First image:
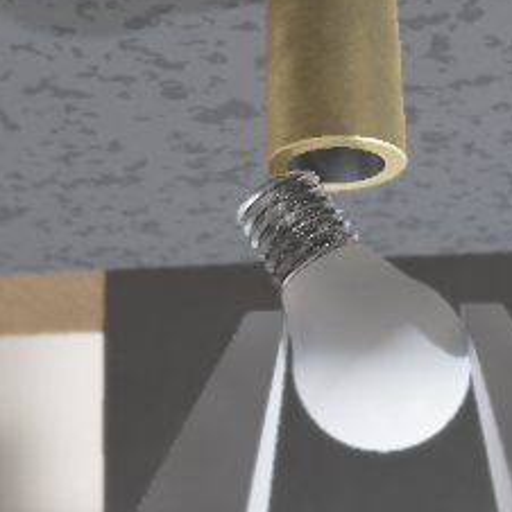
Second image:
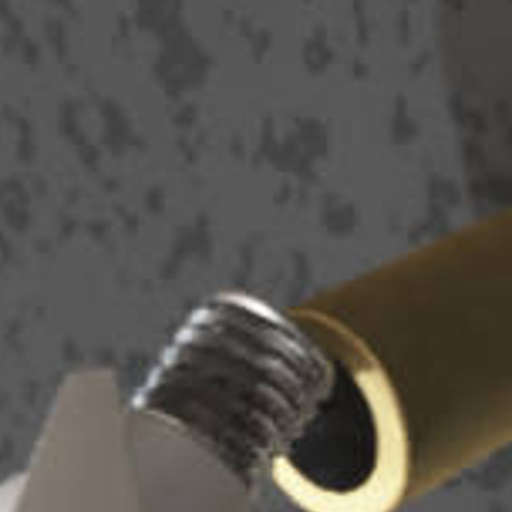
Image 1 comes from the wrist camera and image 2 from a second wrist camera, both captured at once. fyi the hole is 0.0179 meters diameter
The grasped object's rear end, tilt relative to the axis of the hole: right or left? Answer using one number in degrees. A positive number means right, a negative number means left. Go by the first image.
30

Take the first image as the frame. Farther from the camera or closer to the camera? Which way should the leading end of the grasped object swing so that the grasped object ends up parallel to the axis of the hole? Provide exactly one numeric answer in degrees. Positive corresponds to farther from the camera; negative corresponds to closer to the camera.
-4

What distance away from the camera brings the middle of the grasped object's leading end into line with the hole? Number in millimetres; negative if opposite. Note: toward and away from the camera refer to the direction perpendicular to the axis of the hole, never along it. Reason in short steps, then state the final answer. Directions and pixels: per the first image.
The first image: leading end at (275, 195), hole at (336, 166)
The second image: leading end at (270, 340), hole at (318, 420)
Let g be the gap along the axis, d the offset away from the first image's camera, and s the offset to the right in the first image
s ≈ -11.1 mm
In the first image it looks 4.9 mm out along the axis: 0.93 g + 0.38 d + 0.01 s = 4.9
In the second image it looks -10.0 mm across the axis (down is positive): -0.55 d + 0.84 s = -10.0
Solving: g = 4.9 mm, d = 1.2 mm
So: -1.2
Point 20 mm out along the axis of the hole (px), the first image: (339, 272)
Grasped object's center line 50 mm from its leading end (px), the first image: (426, 431)
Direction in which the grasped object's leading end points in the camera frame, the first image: [-0.53, -0.82, 0.22]
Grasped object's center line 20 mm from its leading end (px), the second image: (167, 487)
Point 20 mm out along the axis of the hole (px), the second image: (185, 489)
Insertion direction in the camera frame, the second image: [0.76, -0.39, 0.52]
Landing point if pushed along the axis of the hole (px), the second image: (303, 325)
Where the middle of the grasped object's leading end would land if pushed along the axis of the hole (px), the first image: (275, 170)

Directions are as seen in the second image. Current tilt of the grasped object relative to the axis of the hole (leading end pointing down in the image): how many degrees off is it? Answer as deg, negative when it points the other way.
-27

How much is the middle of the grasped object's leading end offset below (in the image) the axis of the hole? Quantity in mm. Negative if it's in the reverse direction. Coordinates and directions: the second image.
-10.1

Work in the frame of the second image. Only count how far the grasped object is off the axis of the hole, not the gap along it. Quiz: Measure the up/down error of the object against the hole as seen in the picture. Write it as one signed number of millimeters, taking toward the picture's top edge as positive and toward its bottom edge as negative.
+10.1 mm
